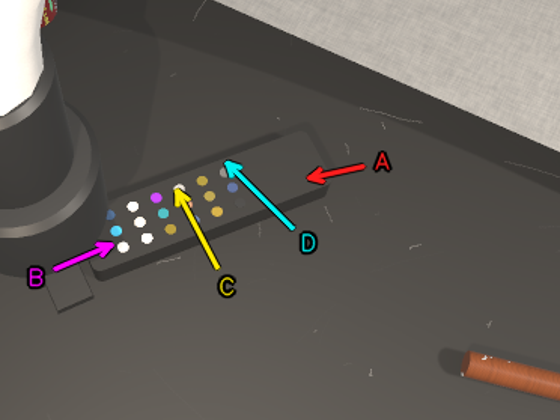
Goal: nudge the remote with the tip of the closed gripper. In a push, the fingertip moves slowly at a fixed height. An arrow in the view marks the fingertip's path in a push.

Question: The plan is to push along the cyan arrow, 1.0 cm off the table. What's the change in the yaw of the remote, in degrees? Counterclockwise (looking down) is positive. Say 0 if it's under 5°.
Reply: 30
